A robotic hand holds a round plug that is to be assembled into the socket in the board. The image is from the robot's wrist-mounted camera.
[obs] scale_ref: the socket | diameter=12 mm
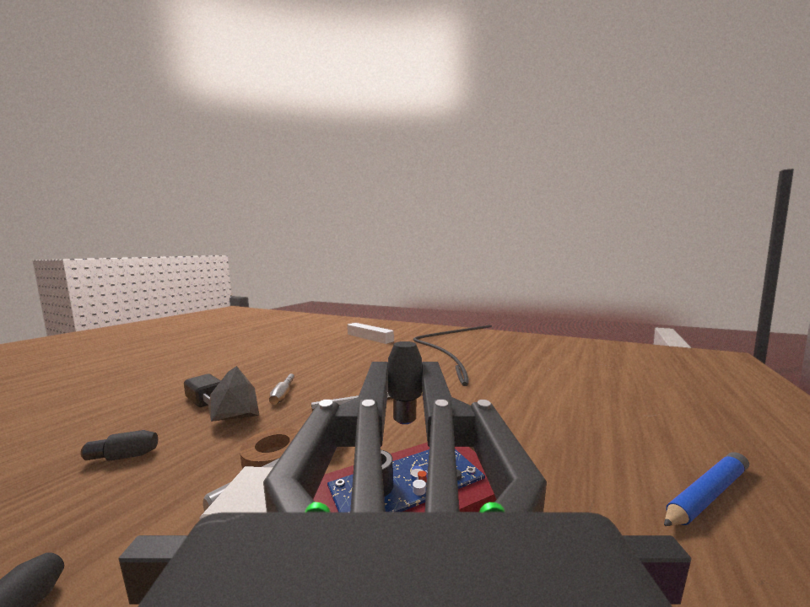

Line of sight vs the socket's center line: 56°
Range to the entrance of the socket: 19.0 cm
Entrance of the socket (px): [374, 459]
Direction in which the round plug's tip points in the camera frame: [0.00, 0.99, 0.14]
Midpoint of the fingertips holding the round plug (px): [404, 373]
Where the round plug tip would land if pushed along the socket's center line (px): [405, 464]
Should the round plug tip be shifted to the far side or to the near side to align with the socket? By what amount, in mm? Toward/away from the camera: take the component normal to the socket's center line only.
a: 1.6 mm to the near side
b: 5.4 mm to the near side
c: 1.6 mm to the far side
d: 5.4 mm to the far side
d
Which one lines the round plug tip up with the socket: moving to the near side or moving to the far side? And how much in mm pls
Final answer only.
Far side, 5.4 mm
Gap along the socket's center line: 23.5 mm
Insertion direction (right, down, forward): [0.02, 0.99, 0.15]
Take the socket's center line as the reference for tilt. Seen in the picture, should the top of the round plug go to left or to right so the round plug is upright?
left
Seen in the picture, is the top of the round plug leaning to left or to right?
right
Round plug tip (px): [404, 420]
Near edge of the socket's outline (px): [374, 467]
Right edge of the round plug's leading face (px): [412, 420]
